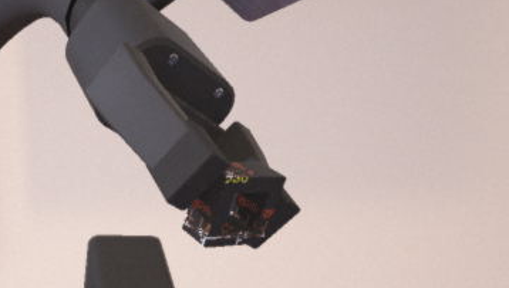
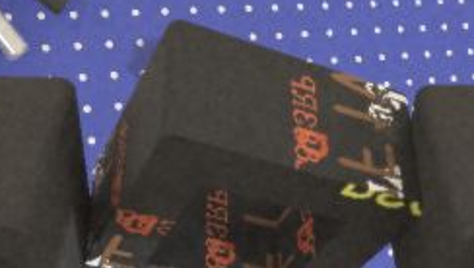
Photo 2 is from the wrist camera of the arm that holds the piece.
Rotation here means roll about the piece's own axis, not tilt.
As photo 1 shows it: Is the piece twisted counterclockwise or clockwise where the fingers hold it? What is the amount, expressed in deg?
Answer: counterclockwise, 24°
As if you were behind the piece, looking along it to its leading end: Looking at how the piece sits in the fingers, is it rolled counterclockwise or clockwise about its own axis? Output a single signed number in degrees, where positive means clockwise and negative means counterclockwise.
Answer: +24
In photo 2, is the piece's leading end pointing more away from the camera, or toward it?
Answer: away
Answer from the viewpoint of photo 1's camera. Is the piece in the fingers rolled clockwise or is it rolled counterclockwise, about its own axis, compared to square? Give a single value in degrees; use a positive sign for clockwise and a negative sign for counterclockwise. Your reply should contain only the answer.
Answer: -24
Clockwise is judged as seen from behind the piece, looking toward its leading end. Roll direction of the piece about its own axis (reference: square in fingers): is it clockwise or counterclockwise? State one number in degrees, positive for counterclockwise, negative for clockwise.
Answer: -24
